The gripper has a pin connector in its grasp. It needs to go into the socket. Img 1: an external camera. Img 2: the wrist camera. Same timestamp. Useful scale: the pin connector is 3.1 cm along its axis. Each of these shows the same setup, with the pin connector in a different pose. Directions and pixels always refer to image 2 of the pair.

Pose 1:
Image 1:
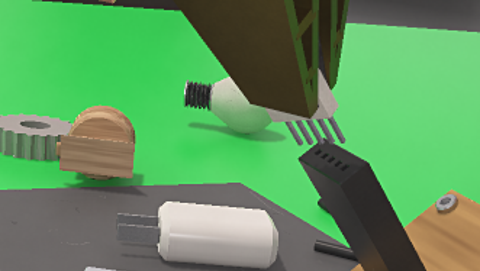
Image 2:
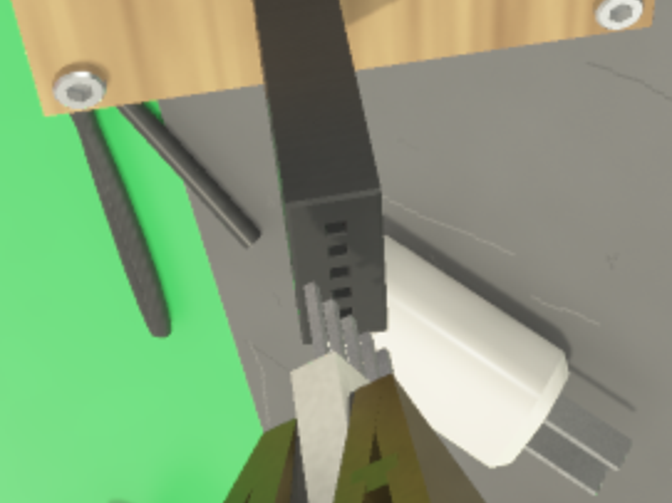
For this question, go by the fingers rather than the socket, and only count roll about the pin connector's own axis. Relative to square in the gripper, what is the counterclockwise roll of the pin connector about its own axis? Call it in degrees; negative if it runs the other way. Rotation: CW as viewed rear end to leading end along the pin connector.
0
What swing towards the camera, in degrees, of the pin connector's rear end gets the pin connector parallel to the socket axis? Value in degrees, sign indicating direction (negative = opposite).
0
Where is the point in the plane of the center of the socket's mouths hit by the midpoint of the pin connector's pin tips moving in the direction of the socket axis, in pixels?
(340, 274)
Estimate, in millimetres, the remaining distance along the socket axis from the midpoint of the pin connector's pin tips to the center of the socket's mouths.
5.3 mm

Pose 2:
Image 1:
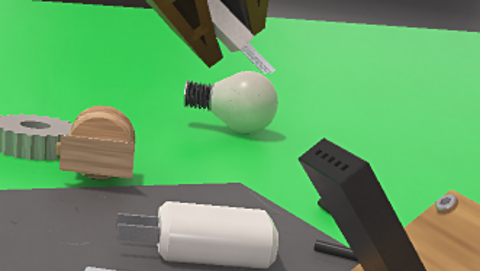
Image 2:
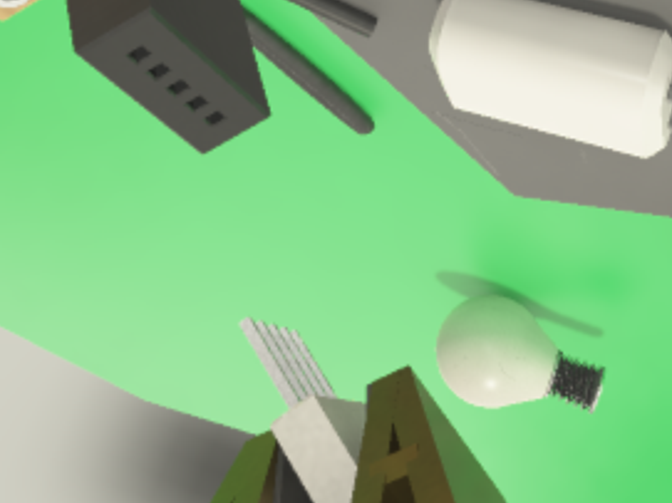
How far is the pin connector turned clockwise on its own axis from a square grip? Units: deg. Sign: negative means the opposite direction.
8
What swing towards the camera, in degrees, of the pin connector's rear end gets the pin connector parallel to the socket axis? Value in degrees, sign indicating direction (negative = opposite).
15
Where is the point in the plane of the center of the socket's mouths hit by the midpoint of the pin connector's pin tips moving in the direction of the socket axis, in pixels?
(216, 106)
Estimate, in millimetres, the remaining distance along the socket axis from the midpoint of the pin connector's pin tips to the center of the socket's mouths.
27.1 mm

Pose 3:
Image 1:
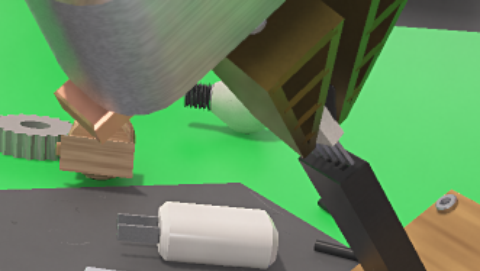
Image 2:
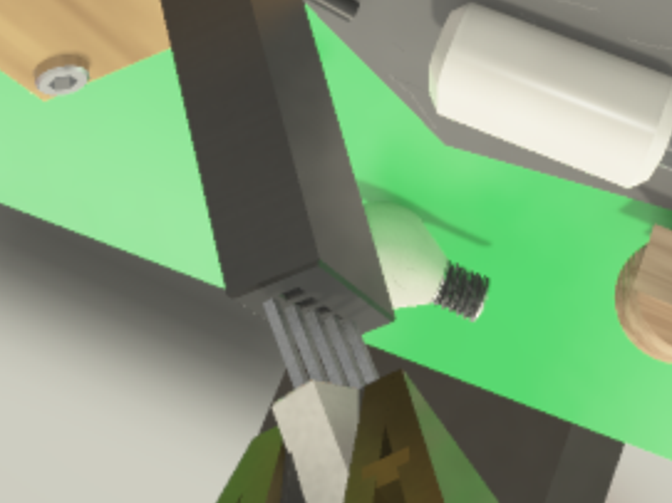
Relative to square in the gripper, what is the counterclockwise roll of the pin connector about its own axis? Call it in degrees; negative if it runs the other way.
6
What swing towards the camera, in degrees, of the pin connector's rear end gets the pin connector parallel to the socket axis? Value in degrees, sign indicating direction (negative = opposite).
-3
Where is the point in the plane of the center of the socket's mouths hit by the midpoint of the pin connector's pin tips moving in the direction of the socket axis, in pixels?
(309, 306)
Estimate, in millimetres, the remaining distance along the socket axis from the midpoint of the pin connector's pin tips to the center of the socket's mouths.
0.7 mm
